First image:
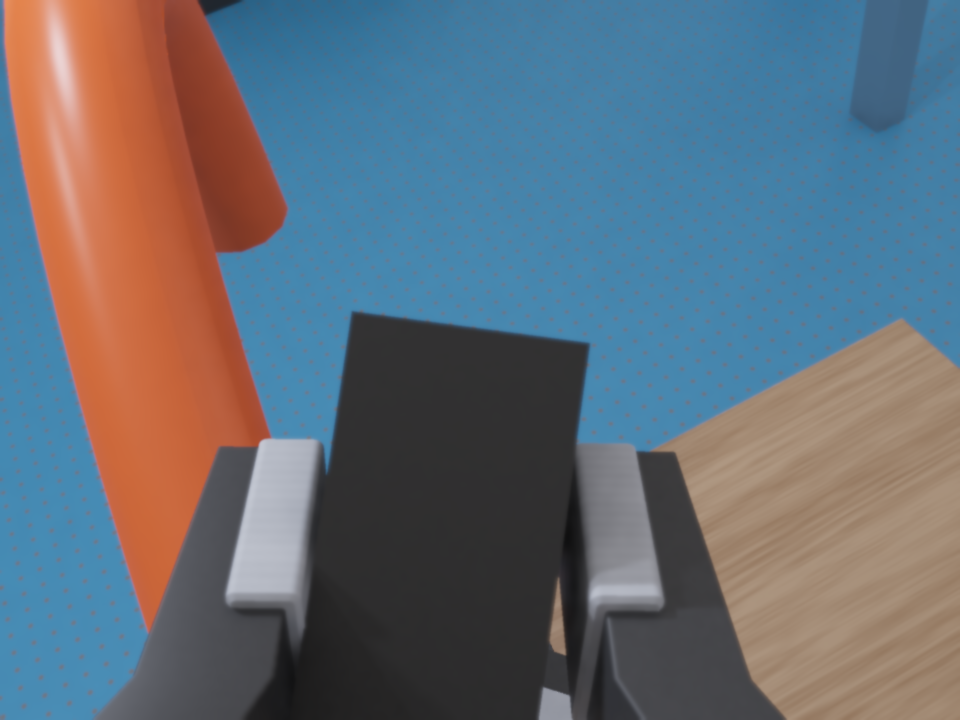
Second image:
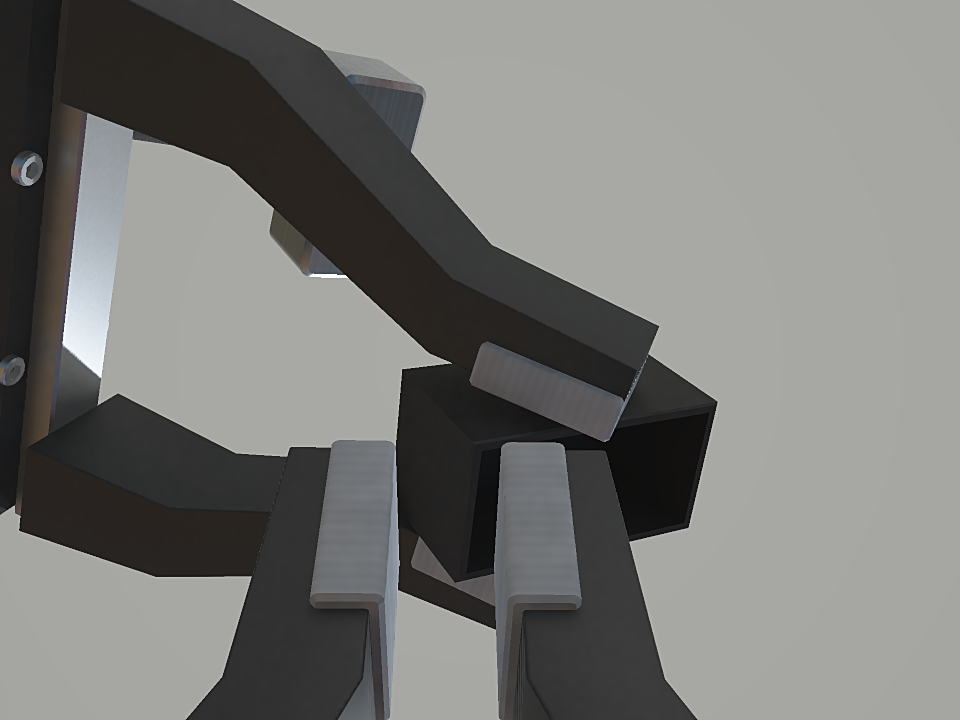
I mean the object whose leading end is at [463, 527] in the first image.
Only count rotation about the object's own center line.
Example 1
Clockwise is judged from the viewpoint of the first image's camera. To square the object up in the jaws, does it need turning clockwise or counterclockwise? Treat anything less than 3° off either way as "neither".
counterclockwise

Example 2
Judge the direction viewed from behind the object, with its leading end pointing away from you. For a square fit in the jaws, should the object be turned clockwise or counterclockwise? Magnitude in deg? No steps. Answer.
7° counterclockwise

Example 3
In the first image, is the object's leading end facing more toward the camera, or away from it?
away

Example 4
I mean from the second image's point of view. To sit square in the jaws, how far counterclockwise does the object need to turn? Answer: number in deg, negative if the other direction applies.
-7
